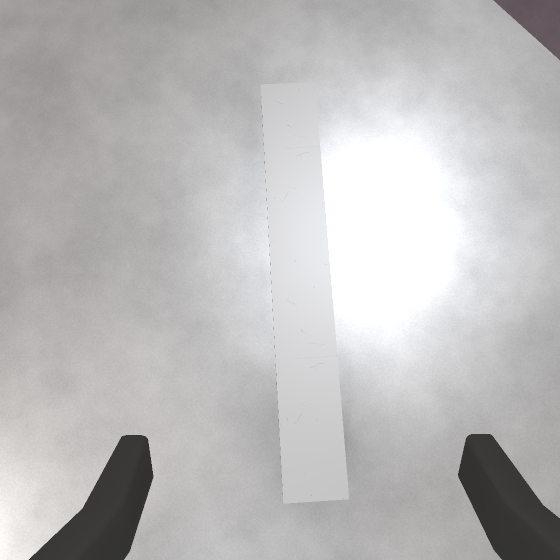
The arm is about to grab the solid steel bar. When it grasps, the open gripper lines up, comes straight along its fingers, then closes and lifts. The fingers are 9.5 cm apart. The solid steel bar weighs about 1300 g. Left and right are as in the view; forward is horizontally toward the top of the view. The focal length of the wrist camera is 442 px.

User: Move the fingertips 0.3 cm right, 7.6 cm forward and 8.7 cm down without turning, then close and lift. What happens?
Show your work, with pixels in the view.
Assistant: Open fingertips: (209, 275) and (387, 275)
Their height above the table: 1.7 cm
Way in: clear.
The fingers overlap it by 1.6 cm from their tips.
Width at the pads: 3.1 cm
Once gripped, the pads press on it head-on.
Weight: about 1300 g
Center of mass: (299, 277)
The pads can hold that.
Answer: It's held firmly, and lifts cleanly.
